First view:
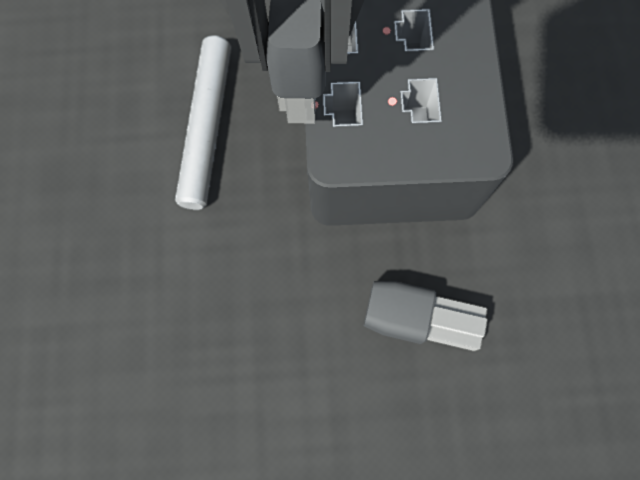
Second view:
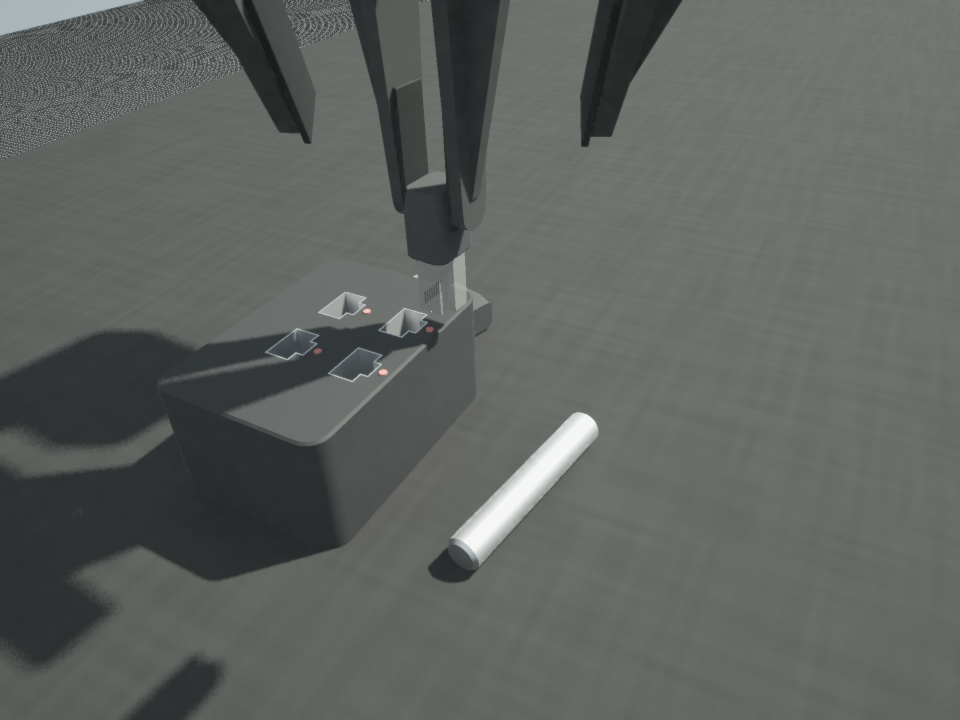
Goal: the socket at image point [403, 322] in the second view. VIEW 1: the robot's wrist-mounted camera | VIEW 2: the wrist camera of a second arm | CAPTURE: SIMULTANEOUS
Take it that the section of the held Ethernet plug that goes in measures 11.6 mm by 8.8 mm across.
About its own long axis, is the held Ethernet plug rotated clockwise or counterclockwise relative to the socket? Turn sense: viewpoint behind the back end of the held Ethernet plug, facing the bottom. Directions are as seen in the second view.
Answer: clockwise
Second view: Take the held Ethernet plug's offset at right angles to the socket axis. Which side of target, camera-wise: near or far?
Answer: Near.
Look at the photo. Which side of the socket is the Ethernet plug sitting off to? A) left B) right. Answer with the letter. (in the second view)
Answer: B
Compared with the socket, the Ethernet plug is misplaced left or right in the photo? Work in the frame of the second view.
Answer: Right
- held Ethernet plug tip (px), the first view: (302, 102)
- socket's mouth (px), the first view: (346, 103)
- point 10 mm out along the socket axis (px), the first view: (347, 84)
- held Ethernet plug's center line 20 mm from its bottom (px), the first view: (298, 56)
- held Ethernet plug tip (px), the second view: (444, 302)
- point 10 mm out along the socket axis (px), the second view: (399, 290)
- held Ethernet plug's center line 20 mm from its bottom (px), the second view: (439, 232)
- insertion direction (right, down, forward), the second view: [0.04, 0.81, 0.59]
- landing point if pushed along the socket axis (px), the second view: (445, 326)
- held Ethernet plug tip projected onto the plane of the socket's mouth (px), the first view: (303, 117)
